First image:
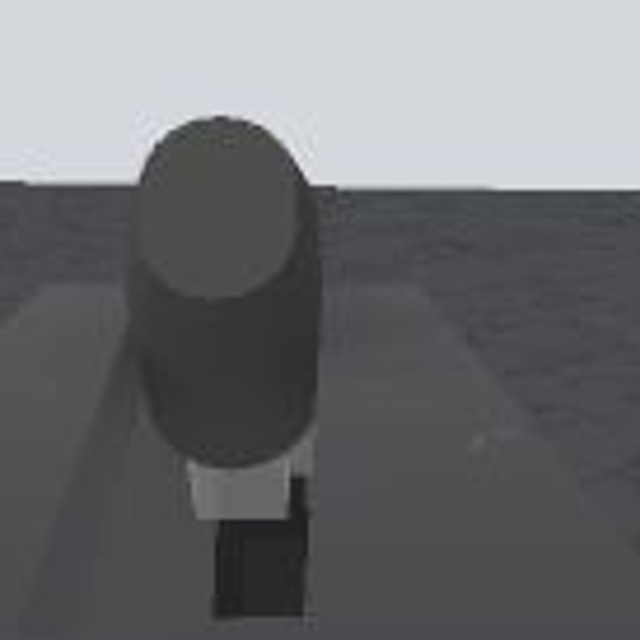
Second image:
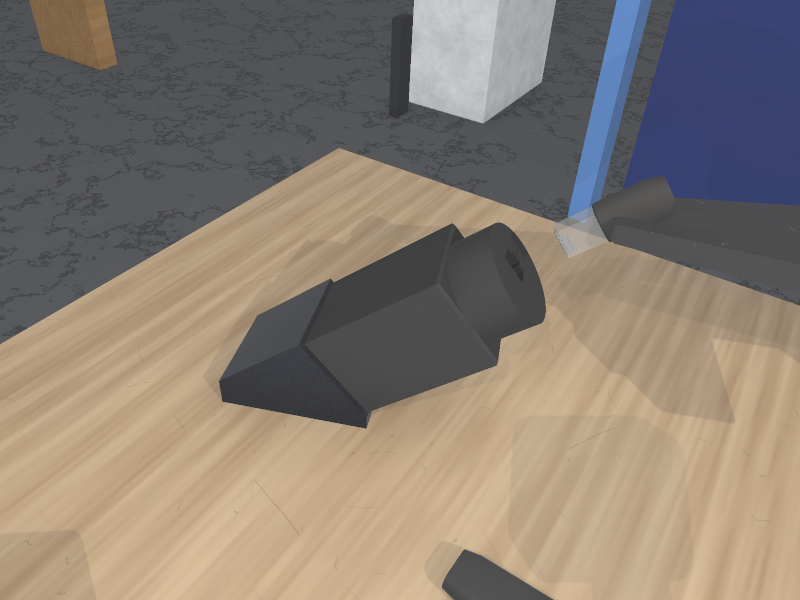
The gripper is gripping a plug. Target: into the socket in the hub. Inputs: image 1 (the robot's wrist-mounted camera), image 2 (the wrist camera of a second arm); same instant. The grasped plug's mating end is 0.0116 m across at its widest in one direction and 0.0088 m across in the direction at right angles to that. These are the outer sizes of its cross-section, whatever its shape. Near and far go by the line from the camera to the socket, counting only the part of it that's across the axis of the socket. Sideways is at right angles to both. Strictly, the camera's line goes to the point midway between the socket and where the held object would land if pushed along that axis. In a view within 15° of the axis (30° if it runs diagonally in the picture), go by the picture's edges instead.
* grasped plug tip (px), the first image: [244, 443]
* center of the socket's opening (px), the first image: [260, 542]
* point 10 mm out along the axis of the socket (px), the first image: [242, 495]
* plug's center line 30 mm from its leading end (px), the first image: [225, 274]
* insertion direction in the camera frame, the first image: [0.10, 0.56, 0.82]
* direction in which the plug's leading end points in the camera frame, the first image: [0.00, 0.52, 0.85]
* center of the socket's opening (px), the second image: [514, 265]
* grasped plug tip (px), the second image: [560, 241]
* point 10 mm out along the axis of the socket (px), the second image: [539, 254]
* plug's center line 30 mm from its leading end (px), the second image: [642, 204]
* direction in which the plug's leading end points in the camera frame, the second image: [-0.84, 0.39, 0.38]
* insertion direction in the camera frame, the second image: [-0.80, 0.36, 0.49]
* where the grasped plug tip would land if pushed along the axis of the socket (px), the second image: [514, 261]
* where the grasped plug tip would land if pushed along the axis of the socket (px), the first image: [277, 535]
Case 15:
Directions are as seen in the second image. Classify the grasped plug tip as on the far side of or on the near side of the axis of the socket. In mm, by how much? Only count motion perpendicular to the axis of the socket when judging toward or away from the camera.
far side, 1 mm
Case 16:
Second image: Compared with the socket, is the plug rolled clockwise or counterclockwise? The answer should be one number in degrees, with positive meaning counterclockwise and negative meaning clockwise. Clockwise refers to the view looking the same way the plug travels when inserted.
0
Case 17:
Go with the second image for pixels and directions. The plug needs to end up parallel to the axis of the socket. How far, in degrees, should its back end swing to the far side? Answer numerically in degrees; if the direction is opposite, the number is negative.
-6
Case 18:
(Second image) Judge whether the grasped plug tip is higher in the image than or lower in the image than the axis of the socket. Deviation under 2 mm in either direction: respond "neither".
neither
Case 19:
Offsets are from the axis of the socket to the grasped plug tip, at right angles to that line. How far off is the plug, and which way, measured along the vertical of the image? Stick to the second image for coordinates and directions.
1 mm toward the top
